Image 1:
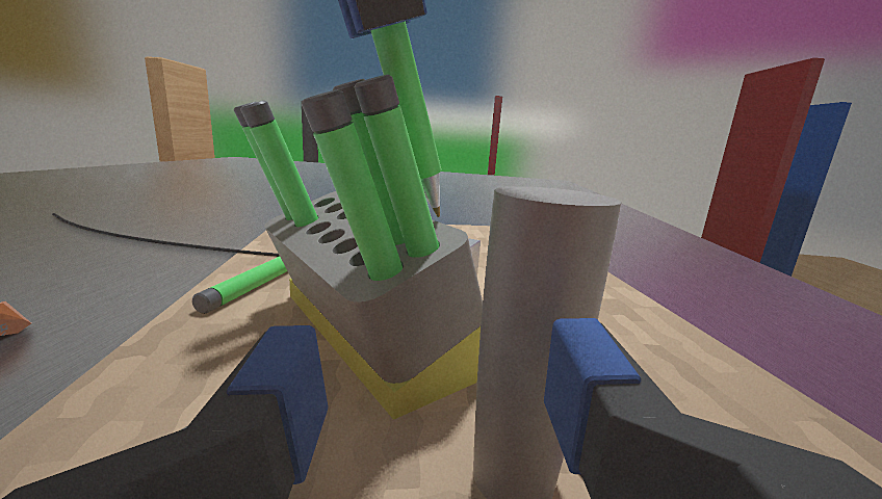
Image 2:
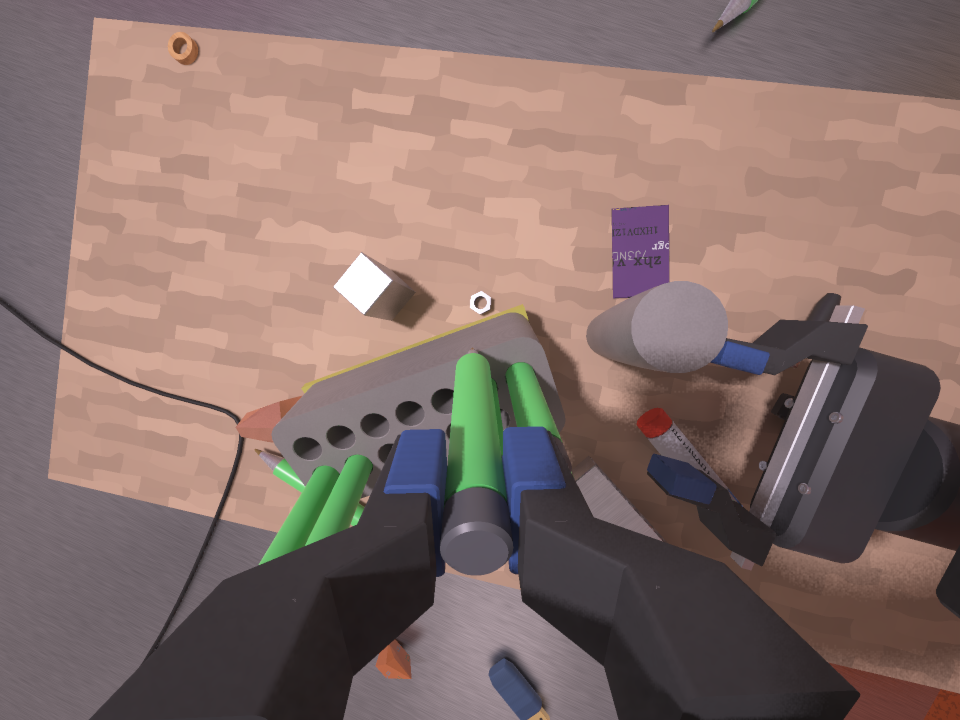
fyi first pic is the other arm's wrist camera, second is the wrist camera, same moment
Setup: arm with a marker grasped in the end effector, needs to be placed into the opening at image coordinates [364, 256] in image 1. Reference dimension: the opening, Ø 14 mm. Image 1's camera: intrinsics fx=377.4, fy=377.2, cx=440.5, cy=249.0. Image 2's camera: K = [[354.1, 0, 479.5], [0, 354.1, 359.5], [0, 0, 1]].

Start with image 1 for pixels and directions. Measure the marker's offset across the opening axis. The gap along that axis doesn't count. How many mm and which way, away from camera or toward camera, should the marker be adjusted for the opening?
14.5 mm toward the camera.
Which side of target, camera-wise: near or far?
Far.
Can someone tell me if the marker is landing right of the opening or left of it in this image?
It's landing right of it.
